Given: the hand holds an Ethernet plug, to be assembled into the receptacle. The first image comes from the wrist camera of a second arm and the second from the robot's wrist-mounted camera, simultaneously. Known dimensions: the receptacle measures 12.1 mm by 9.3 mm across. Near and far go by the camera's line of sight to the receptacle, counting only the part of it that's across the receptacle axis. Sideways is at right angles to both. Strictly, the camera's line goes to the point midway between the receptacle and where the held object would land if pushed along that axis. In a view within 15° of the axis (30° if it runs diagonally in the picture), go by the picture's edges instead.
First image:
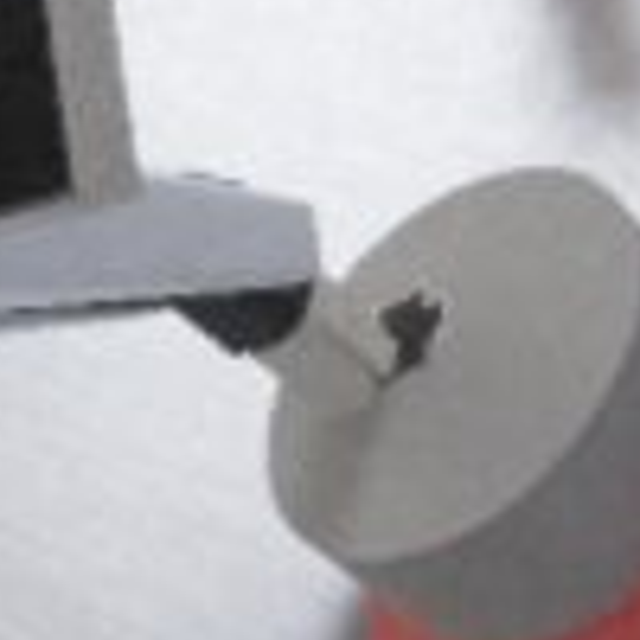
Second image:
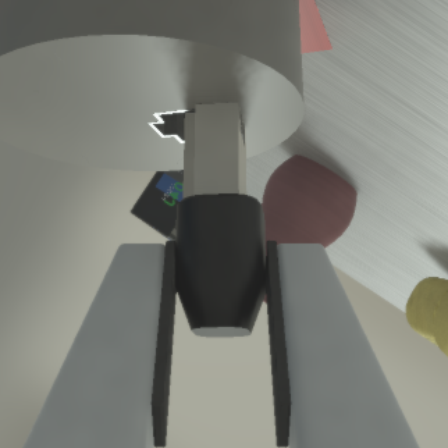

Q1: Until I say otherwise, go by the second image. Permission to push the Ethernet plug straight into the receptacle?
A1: No. Twist the Ethernet plug 9 deg counterclockwise, as seen from its back end. Shift the Ethernet plug 5 mm left and 4 mm away from the camera. Then slide it straight in.
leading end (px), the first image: [357, 373]
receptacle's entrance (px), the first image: [400, 336]
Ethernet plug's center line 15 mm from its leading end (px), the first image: [273, 301]
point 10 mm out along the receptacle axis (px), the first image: [345, 288]
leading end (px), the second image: [221, 116]
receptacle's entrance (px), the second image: [190, 126]
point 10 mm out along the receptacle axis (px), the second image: [189, 184]
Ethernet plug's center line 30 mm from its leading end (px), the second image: [221, 309]
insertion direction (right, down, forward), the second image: [0.00, -0.90, 0.44]
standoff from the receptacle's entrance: 0 mm
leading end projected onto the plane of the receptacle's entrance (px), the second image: [221, 115]
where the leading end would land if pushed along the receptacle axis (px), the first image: [358, 374]
